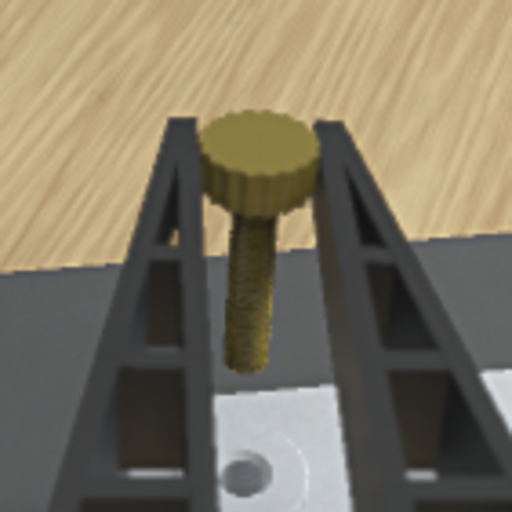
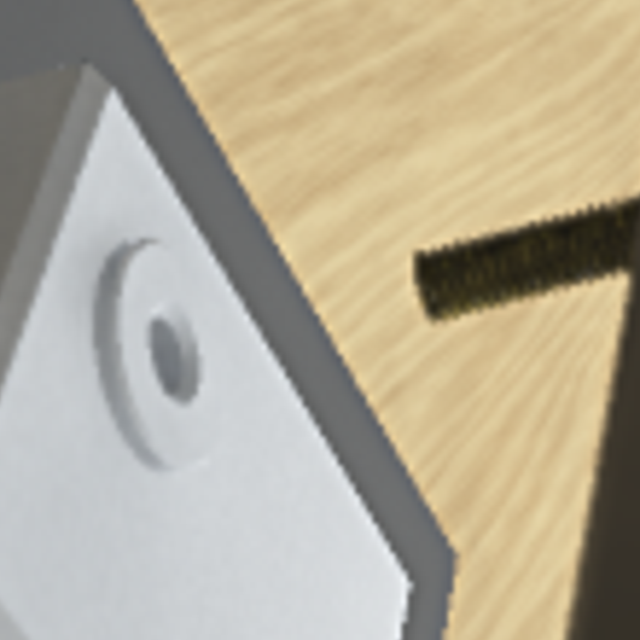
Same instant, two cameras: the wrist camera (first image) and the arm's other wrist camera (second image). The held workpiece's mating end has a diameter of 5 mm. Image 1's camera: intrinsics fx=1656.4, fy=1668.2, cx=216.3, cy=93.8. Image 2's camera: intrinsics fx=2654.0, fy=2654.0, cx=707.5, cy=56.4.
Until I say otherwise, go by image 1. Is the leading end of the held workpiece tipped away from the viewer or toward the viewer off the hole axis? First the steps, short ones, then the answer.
Leading end at (245, 360)
20 mm back along its center line: (255, 206)
If it were straight, that would be at (250, 222)
The difference has a component of 17.1 px away from the viewer
At about 6.79 px/mm, that's 17.1 / 6.79 = 2.5 mm
Its tail end leans asin(2.5 / 20) = 7° that way, so its leading end points toward the viewer
Answer: Toward

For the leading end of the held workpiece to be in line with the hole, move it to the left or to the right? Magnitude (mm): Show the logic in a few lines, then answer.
Leading end at (245, 360), hole at (242, 473)
Gap along the axis ≈ 17.3 mm
Pushed straight in, it lands at (241, 465)
Its miss has a component of 0.9 px to the left
Scale that way ≈ 8.82 px/mm
Offset = 0.9 / 8.82 = 0.1 mm
Answer: Right, 0.1 mm

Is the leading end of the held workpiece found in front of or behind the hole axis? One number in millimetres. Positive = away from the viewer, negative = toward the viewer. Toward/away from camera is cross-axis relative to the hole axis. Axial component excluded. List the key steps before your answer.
Image 1: leading end at (245, 360), hole at (242, 473)
Image 2: leading end at (424, 288), hole at (175, 352)
Let g be the gap along the axis, d the offset away from image 1's camera, and s the offset to the right in image 1
s ≈ -0.1 mm
In image 1 it looks 11.7 mm out along the axis: 0.63 g + 0.78 d = 11.7
In image 2 it looks 15.9 mm out along the axis: 0.9 g + 0.38 d + 0.23 s = 15.9
Solving: g = 17.2 mm, d = 1.1 mm
Answer: 1.1
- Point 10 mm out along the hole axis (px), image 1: (244, 414)
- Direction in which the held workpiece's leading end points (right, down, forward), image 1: [-0.04, 0.86, 0.52]
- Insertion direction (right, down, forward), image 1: [-0.01, 0.78, 0.62]
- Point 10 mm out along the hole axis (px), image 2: (316, 322)
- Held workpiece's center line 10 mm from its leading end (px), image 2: (574, 248)
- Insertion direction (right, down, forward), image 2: [-0.95, 0.22, 0.24]
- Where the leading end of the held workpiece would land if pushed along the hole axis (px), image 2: (179, 341)
